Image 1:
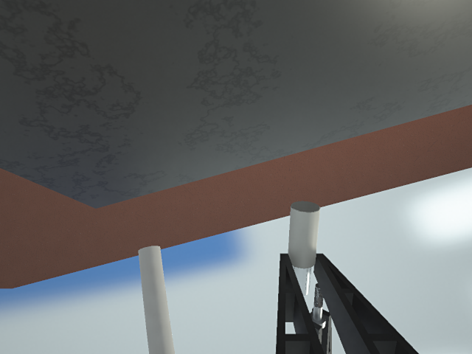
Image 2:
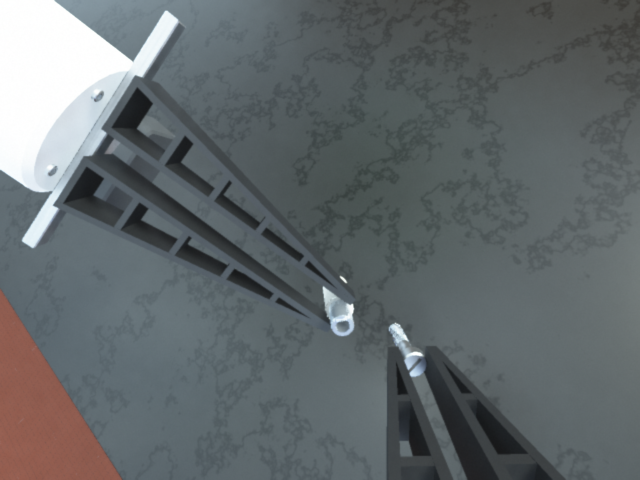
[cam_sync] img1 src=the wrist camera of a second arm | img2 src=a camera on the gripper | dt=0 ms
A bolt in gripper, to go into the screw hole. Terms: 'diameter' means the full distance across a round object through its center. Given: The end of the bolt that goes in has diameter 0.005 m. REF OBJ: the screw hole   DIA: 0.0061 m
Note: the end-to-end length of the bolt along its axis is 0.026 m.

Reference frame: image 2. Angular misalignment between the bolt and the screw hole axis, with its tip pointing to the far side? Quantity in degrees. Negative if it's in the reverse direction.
-0.8
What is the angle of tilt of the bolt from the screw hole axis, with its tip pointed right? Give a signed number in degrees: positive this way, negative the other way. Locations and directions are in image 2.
-2.1
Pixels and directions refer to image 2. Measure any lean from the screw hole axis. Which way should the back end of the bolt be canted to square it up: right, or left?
It should be canted left.
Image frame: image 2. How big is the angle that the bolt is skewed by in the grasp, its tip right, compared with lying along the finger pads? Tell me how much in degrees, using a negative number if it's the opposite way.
-4.1
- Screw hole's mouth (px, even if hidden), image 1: (299, 289)
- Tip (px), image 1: (319, 285)
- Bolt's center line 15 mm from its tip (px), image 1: (318, 307)
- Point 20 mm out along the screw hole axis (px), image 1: (296, 322)
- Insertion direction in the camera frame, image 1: [0.00, -0.96, -0.29]
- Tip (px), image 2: (394, 328)
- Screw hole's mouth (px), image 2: (342, 326)
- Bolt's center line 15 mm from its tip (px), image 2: (405, 348)
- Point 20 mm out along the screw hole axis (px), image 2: (347, 351)
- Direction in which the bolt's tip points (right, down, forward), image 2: [-0.08, -0.27, 0.96]
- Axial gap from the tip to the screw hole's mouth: 8.4 mm
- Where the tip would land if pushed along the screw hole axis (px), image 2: (390, 319)
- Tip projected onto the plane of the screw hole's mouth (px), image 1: (321, 272)
